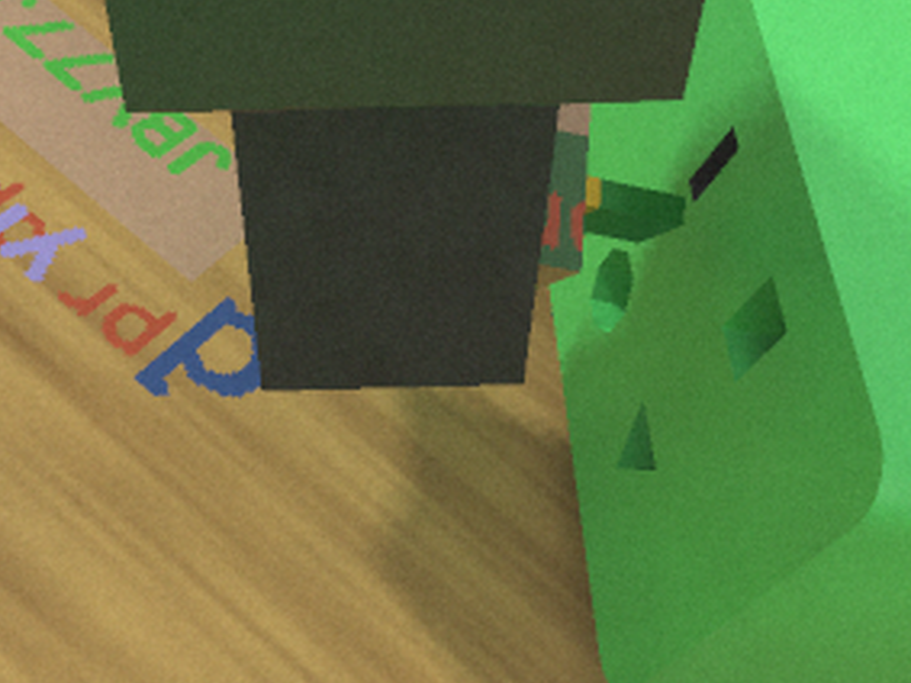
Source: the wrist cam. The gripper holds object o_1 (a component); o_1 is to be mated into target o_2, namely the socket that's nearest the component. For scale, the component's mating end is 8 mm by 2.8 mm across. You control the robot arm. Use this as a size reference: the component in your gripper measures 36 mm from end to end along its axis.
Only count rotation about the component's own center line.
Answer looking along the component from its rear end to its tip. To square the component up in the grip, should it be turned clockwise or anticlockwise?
anticlockwise
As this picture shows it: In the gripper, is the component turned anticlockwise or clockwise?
clockwise
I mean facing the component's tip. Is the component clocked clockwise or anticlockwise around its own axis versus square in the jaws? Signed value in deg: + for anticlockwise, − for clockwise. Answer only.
28
